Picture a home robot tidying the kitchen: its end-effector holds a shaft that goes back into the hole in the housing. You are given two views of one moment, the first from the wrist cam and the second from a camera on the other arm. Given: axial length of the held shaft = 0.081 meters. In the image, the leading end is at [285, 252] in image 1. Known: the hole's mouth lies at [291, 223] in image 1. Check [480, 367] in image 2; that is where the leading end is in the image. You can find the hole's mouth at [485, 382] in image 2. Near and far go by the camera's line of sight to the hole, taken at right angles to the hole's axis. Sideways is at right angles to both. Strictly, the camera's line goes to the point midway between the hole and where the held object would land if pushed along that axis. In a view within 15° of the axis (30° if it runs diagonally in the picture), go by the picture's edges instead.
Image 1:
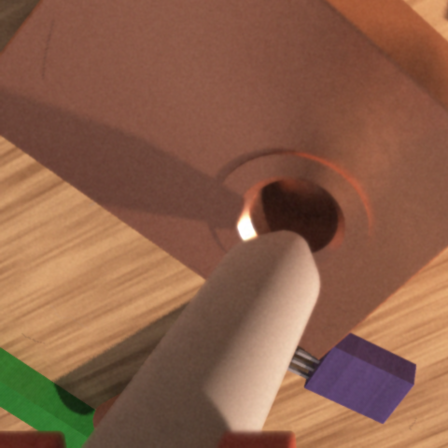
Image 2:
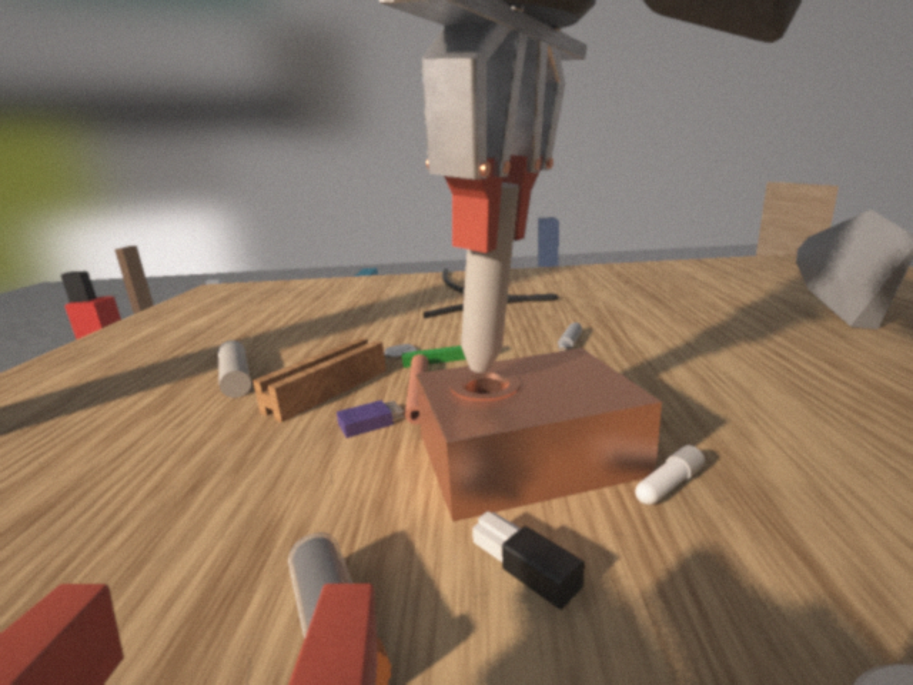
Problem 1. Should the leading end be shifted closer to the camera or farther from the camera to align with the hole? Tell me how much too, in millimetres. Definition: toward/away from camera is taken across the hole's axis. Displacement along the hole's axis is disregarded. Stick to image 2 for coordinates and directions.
0.4 mm closer

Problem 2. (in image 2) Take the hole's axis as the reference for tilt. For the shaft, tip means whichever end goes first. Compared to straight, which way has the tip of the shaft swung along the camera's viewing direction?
Away from the camera

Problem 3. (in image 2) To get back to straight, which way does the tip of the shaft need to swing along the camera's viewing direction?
Toward the camera

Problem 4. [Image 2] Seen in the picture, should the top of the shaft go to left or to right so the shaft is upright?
left
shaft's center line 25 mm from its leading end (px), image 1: [244, 324]
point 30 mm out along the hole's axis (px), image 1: [245, 321]
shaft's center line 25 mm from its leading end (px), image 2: [484, 317]
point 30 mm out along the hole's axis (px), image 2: [482, 321]
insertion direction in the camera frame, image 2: [0.06, 0.94, 0.34]
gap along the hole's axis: 7.6 mm
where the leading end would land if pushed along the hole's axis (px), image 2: [480, 382]
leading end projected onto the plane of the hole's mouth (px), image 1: [295, 231]
